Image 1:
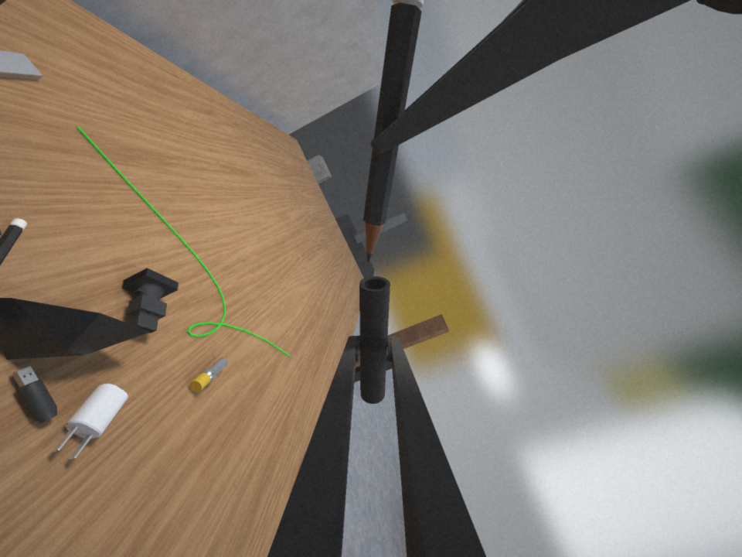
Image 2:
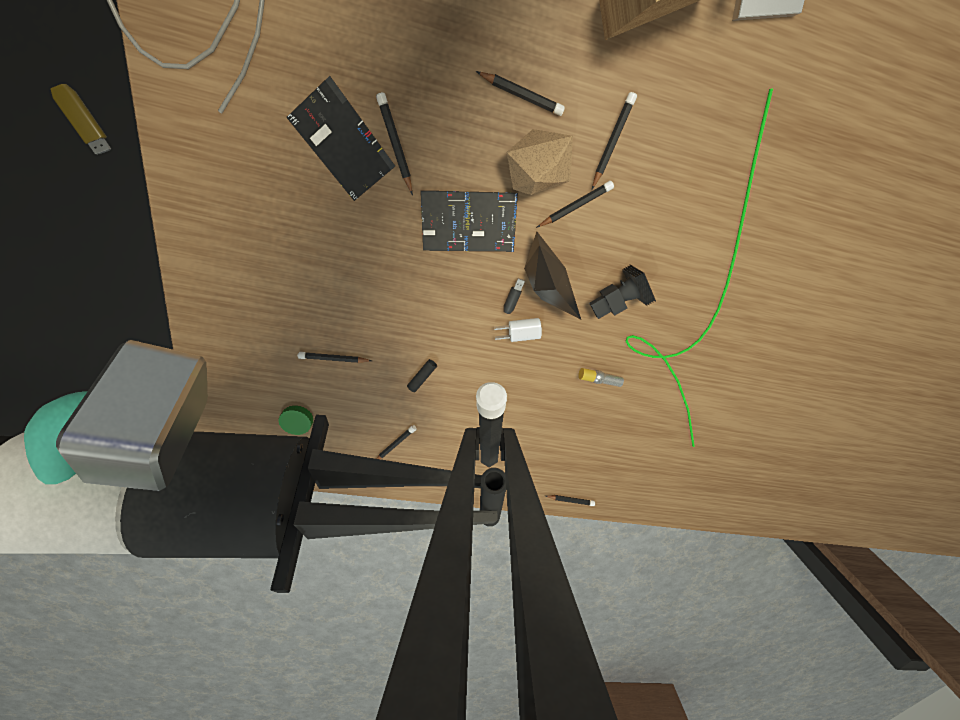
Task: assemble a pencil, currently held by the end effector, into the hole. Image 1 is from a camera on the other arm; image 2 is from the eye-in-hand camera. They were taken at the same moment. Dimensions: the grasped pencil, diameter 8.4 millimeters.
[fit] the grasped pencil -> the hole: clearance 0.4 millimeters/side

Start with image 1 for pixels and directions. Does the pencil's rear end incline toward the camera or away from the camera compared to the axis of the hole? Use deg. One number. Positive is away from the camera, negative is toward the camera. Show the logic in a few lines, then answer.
If it were straight, the pencil would be seen about 65° from end-on
It's seen about 64° from end-on
Its rear end leans 65 - 64 = 1° toward the camera, so its leading end points away from the camera
=> -1

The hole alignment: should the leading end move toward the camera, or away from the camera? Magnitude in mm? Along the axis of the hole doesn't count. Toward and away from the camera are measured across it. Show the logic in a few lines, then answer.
Image 1: leading end at (368, 261), hole at (374, 283)
Image 2: leading end at (488, 466), hole at (494, 480)
Let g be the gap along the axis, d the offset away from image 1's camera, and s the offset to the right in image 1
s ≈ -2.9 mm
In image 1 it looks 8.5 mm out along the axis: 0.87 g + 0.49 d + 0.01 s = 8.5
In image 2 it looks -3.4 mm across the axis (right is positive): 0.99 d + 0.17 s = -3.4
Solving: g = 11.5 mm, d = -2.9 mm
=> Away, 2.9 mm

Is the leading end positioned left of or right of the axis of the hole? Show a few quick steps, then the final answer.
Leading end at (368, 261), hole at (374, 283)
Gap along the axis ≈ 11.5 mm
Pushed straight in, it lands at (368, 286)
Its miss has a component of 6.7 px left
Scale that way ≈ 2.36 px/mm
Offset = 6.7 / 2.36 = 2.8 mm
=> Left

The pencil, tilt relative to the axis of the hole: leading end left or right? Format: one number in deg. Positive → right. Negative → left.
-7
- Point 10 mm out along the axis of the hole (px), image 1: (375, 262)
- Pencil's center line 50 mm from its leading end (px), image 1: (389, 121)
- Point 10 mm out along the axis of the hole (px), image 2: (495, 473)
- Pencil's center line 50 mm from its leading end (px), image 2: (489, 434)
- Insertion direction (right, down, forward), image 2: [-0.01, 0.59, 0.81]
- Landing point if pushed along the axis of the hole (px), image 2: (488, 474)

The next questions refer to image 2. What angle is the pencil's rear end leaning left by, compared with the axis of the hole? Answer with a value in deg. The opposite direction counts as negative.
0

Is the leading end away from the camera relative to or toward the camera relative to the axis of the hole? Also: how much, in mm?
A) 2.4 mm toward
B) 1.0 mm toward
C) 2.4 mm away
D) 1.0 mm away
C
